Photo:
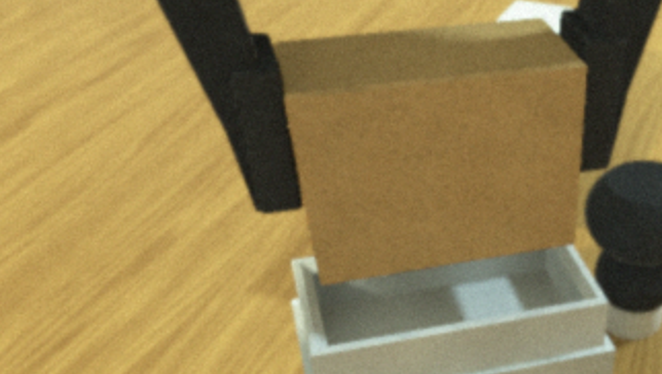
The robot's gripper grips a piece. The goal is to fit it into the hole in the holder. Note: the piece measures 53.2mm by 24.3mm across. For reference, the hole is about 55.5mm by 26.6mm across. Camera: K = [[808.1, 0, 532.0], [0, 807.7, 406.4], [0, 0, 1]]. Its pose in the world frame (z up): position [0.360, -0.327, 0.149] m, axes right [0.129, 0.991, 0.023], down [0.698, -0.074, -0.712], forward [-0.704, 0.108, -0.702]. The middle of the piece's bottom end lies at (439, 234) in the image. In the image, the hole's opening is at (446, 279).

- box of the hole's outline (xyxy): [310, 229, 586, 340]
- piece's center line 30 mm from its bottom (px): (429, 98)
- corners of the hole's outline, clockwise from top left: (310, 266), (547, 229), (586, 294), (326, 340)

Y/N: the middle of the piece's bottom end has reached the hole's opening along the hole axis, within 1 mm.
no
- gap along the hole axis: 0.0087 m
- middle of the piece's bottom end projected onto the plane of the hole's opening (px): (441, 268)

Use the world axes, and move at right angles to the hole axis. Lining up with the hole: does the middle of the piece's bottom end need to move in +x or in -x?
+x

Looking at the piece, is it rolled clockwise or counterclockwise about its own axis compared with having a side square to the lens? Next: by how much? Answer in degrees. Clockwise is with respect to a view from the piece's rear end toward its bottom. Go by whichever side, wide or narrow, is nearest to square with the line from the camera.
counterclockwise, 11°

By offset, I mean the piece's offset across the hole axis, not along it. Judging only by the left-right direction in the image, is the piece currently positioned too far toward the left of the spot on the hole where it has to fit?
Yes

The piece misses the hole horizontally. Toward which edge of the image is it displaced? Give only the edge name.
left

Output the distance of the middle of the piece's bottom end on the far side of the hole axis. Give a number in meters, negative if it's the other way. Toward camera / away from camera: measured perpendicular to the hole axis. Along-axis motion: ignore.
0.0044

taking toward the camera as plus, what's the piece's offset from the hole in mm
-4.4 mm

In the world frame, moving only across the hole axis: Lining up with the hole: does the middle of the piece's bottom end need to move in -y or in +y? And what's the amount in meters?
+y, 0.0008 m

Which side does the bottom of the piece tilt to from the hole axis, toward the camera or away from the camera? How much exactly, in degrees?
0°

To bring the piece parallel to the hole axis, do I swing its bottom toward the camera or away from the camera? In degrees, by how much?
0°

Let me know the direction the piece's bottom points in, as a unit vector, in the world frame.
[0.00, 0.00, -1.00]

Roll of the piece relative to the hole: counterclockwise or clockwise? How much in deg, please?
0°

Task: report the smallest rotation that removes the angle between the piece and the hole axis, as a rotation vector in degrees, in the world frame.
[0, 0, 0]
